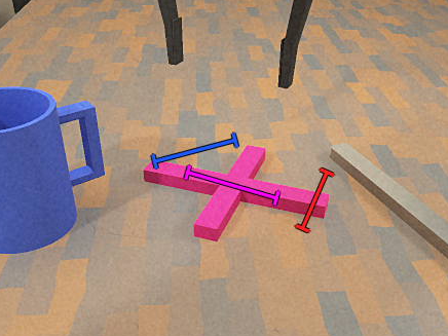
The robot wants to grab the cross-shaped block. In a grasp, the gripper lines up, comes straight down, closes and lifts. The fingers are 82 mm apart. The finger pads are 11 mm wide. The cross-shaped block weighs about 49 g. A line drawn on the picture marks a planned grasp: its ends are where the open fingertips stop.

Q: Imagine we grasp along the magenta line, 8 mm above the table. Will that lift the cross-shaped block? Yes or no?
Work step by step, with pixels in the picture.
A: Open fingertips: (187, 172) and (276, 198)
Way in: a finger hits the cross-shaped block at (189, 167).
Answer: No
